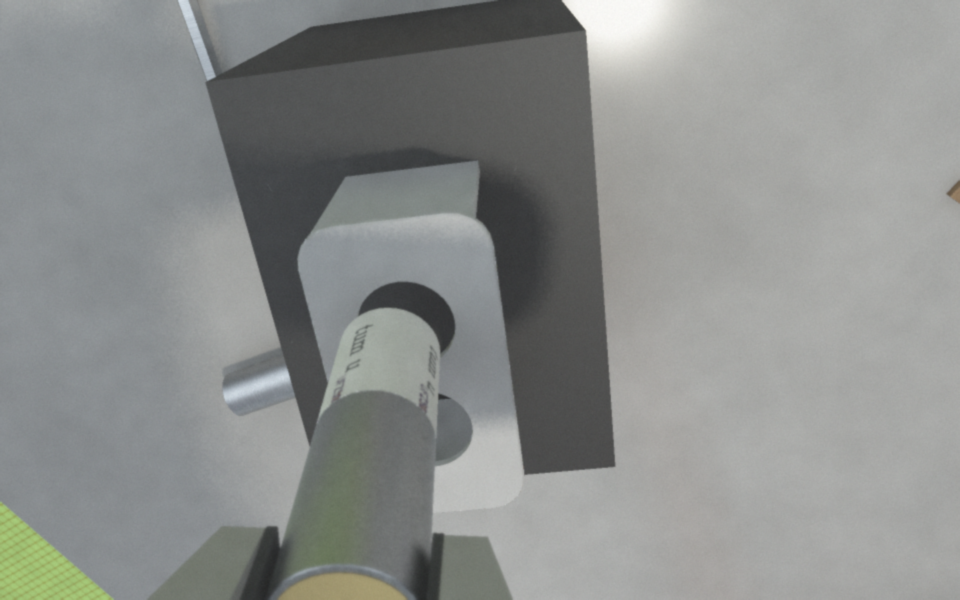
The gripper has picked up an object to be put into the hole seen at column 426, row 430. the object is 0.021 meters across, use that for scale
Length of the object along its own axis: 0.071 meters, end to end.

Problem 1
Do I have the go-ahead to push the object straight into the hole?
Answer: Not yet. Swing the object's rear end 3 degrees to the left, pivoting on its tip. Shift the object 11 mm to the right and 24 mm further from the camera. Then slide it straight in.
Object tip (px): (390, 351)
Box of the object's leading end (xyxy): [340, 307, 439, 393]
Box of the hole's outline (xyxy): [381, 391, 472, 466]
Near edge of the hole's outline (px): (435, 392)
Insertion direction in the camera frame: [0.03, -0.44, 0.90]
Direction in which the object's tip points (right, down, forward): [-0.02, -0.44, 0.90]
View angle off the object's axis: 30 degrees
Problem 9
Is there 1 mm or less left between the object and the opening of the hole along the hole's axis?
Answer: No
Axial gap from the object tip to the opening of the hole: 8 mm
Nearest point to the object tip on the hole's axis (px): (423, 450)
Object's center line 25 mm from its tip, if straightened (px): (371, 422)
